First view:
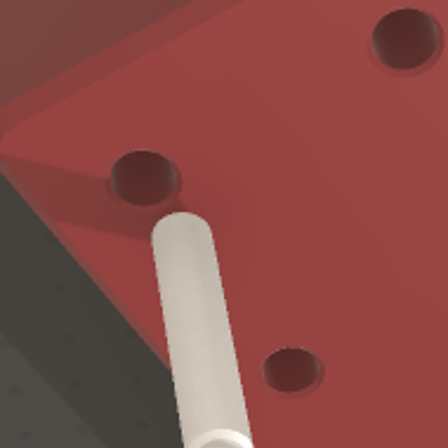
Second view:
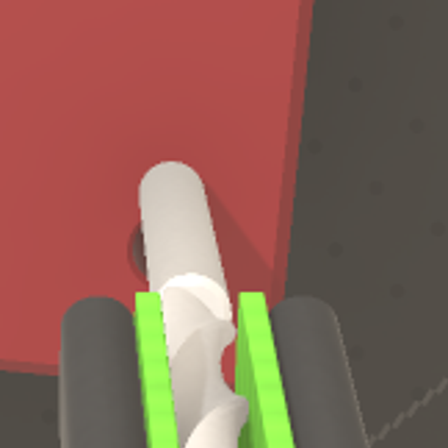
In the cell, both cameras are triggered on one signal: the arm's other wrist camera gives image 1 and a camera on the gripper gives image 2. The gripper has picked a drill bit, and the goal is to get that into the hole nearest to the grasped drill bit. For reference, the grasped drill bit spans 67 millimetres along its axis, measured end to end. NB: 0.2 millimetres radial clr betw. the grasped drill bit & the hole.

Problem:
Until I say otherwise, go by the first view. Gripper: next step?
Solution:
Shift the drill bit 3 mm to the left and 4 mm nearer to the camera. Then guide it straight in.
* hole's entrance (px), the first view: [143, 182]
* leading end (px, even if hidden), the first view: [181, 234]
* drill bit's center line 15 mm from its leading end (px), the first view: [199, 338]
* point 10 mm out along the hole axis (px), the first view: [150, 251]
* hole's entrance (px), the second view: [167, 251]
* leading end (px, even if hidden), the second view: [171, 192]
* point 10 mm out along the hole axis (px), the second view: [178, 289]
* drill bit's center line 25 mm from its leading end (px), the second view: [188, 291]
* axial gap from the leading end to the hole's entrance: 2 mm
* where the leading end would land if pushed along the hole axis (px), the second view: [169, 186]
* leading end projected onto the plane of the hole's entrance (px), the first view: [179, 222]
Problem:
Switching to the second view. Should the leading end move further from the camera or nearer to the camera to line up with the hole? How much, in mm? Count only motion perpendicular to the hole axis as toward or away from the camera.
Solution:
5 mm further
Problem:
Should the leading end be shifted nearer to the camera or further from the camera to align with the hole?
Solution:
further
